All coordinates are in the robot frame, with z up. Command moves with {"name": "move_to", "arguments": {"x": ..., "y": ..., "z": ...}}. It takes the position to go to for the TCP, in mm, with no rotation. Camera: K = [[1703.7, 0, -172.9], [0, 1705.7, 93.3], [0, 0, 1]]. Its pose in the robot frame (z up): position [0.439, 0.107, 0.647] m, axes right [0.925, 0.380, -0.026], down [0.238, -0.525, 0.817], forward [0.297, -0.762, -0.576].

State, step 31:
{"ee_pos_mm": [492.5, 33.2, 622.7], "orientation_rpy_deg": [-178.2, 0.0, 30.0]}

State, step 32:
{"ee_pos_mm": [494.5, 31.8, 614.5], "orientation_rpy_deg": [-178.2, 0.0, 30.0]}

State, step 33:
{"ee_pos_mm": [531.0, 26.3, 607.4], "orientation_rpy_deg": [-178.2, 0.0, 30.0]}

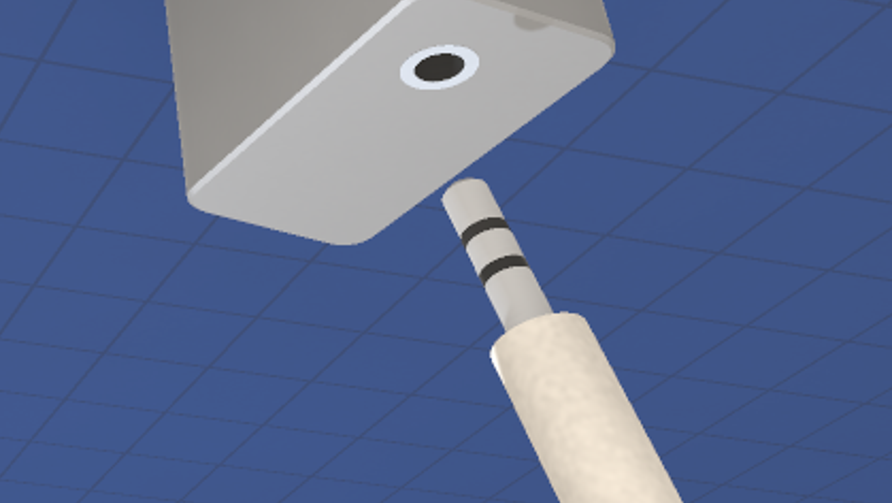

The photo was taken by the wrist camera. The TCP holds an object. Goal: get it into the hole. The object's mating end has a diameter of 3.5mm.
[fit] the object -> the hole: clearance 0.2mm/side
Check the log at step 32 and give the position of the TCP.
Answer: [494.5, 31.8, 614.5]

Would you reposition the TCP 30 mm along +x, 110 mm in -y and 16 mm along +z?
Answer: {"name": "move_to", "arguments": {"x": 561.0, "y": -83.7, "z": 623.4}}
